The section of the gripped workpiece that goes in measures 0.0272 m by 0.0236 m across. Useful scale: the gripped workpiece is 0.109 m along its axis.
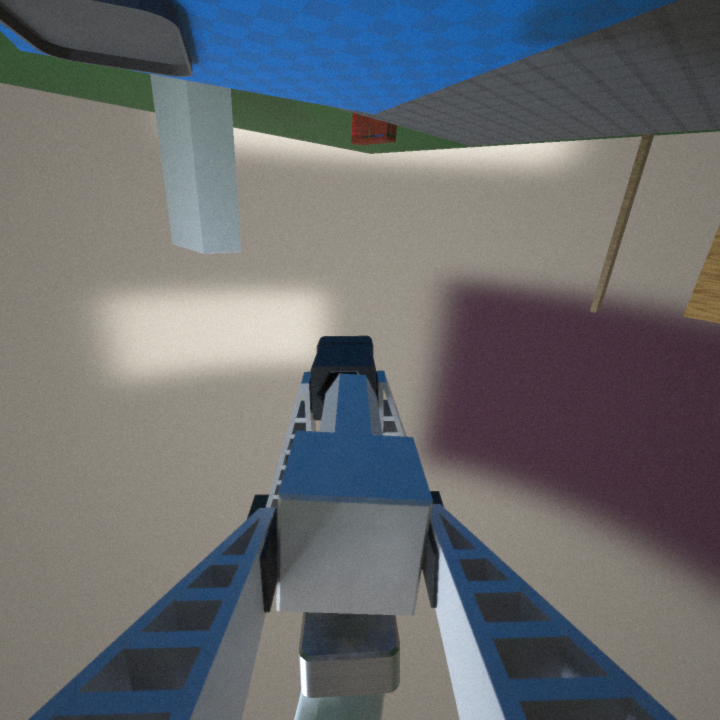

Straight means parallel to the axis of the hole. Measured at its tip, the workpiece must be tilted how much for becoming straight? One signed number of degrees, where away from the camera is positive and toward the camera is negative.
+2°
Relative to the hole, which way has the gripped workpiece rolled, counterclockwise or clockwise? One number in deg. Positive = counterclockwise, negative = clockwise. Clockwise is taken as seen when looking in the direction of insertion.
-5
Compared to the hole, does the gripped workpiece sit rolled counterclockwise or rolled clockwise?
Clockwise
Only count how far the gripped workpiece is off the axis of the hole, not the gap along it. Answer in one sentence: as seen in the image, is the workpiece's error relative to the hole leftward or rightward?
Its error is rightward.
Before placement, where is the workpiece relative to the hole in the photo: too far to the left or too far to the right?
It's too far to the right.
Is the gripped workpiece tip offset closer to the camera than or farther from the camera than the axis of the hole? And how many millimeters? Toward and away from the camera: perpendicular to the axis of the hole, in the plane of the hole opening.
2 mm closer
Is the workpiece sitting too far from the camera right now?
No
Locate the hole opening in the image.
[343, 393]
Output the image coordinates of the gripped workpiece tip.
[351, 394]
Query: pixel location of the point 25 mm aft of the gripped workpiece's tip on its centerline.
[351, 415]
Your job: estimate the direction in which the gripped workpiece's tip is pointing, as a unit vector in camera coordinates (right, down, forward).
[-0.03, -0.30, 0.95]
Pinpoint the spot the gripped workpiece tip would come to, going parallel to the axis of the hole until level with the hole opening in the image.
[351, 390]
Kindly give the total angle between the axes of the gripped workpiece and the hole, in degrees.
2
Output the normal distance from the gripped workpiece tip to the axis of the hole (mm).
5
